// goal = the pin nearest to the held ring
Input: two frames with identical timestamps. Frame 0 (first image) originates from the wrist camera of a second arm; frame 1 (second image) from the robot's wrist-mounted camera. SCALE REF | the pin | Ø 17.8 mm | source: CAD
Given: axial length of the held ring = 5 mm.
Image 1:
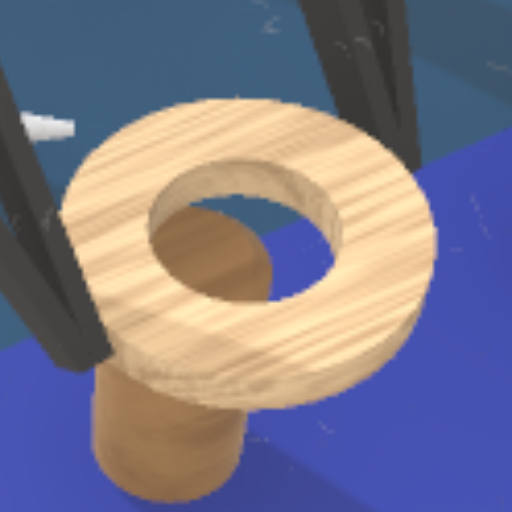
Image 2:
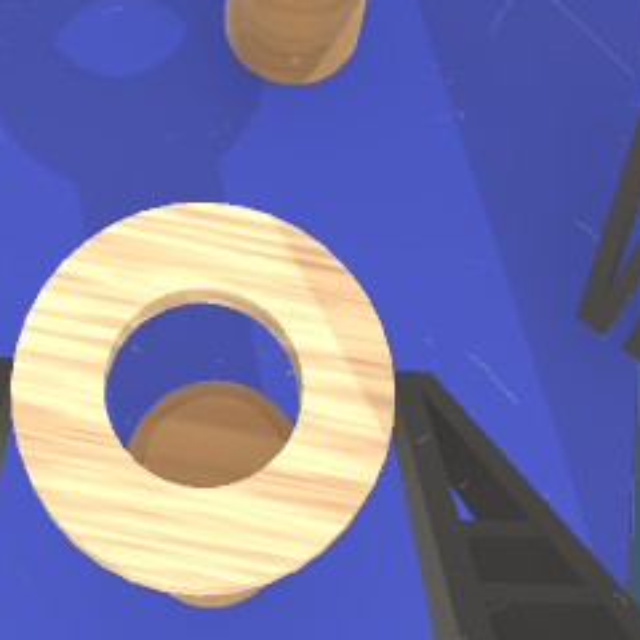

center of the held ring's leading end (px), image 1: [239, 264]
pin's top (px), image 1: [186, 255]
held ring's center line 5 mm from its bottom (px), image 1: [244, 230]
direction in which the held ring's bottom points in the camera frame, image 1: [0.07, 0.57, 0.82]
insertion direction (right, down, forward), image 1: [0.06, 0.58, 0.81]
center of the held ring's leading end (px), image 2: [201, 397]
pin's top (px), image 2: [215, 468]
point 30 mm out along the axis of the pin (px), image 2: [221, 396]
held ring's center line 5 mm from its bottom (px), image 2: [203, 385]
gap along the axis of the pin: 3.1 mm
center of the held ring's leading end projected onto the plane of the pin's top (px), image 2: [201, 405]
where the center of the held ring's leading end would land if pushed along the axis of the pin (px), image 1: [236, 284]
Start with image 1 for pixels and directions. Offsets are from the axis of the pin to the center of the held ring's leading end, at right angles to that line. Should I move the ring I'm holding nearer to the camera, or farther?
I should move it farther.
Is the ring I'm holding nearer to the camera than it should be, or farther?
It's nearer than it should be.
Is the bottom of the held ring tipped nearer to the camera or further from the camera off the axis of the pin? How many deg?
further, 1°
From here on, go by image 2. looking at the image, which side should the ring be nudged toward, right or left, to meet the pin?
right
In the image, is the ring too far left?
Yes
